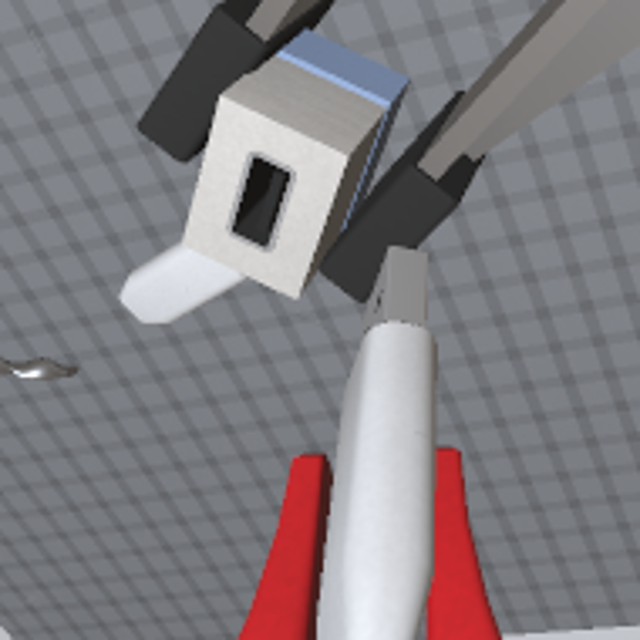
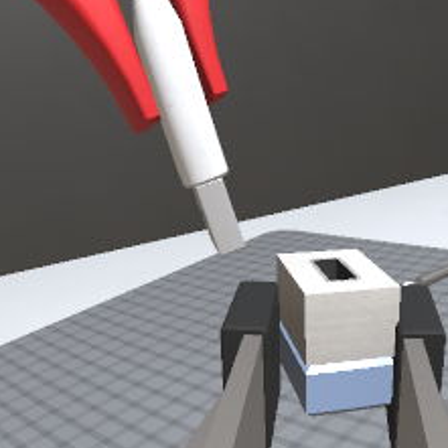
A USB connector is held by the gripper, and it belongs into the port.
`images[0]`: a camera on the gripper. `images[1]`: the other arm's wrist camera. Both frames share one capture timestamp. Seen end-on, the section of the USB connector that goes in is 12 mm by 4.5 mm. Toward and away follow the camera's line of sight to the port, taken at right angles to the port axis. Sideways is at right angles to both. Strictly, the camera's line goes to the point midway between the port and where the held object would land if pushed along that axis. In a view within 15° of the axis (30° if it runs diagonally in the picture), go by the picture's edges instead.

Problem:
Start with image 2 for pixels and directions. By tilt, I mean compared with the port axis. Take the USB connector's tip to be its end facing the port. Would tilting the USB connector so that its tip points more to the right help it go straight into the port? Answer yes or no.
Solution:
no
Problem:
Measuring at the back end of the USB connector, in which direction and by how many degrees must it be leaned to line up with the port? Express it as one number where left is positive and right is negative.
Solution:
-17°
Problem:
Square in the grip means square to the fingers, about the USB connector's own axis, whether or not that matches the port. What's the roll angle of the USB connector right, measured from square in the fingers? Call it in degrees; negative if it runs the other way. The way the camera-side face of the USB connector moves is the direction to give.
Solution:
-20
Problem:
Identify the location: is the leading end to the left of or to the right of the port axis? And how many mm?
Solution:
18.5 mm left
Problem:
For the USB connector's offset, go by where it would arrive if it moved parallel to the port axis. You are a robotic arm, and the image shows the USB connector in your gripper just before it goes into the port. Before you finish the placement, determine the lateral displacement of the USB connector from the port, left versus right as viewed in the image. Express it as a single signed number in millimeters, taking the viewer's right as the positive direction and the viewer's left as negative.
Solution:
-18.5 mm
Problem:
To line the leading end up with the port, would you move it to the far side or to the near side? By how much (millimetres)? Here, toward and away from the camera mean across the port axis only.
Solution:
7.4 mm to the far side
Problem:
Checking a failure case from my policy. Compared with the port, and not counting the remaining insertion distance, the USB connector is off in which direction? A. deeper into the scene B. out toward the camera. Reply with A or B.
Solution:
B
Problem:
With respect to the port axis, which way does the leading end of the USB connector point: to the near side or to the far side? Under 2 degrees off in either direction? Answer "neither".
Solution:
far side
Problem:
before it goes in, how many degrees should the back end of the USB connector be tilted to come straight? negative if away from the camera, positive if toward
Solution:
-3°
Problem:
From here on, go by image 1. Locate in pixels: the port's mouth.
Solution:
(260, 203)
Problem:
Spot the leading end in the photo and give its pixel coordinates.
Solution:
(395, 285)
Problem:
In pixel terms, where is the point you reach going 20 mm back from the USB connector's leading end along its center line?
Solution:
(385, 432)
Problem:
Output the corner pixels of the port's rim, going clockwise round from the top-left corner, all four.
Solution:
(253, 154), (291, 172), (267, 248), (231, 231)
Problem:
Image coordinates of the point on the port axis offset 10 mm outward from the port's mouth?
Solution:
(220, 248)
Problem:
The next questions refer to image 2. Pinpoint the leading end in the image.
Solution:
(227, 243)
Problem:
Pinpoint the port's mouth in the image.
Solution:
(333, 269)
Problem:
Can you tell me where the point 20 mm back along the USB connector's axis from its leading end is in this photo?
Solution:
(188, 130)
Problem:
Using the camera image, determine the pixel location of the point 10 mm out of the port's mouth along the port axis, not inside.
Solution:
(334, 215)
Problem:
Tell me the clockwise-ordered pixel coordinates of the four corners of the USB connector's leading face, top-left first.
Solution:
(210, 239), (234, 230), (246, 247), (220, 257)
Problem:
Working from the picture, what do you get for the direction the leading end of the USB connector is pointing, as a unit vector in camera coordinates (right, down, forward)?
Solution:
[0.27, 0.93, 0.25]
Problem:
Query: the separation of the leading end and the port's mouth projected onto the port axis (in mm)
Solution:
7.0
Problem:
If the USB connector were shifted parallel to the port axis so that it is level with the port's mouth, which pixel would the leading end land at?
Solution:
(228, 283)
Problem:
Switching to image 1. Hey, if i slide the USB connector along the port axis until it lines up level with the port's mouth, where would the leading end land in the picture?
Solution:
(415, 251)
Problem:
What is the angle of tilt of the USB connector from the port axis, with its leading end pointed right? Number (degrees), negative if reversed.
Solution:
-17
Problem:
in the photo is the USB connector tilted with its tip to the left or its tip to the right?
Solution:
left
